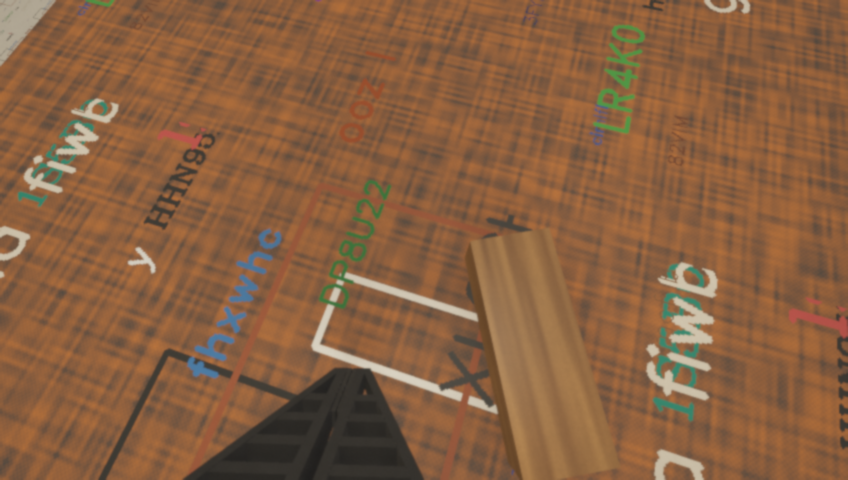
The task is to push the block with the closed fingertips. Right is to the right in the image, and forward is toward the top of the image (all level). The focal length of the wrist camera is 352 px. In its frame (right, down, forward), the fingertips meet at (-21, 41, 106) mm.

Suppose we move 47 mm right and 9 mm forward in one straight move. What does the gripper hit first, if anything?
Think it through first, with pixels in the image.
Path of the gripper's tip: (353, 375) to (508, 343)
Height above the table: 6 mm to 6 mm
After 31 mm, a finger hits the block at (506, 400).
Answer: The block

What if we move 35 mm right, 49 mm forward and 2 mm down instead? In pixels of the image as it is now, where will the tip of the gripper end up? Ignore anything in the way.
(462, 223)

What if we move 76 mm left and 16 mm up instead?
(50, 378)

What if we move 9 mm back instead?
(351, 409)

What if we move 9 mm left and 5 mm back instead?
(322, 393)

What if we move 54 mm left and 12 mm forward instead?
(183, 335)

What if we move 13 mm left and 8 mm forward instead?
(312, 346)
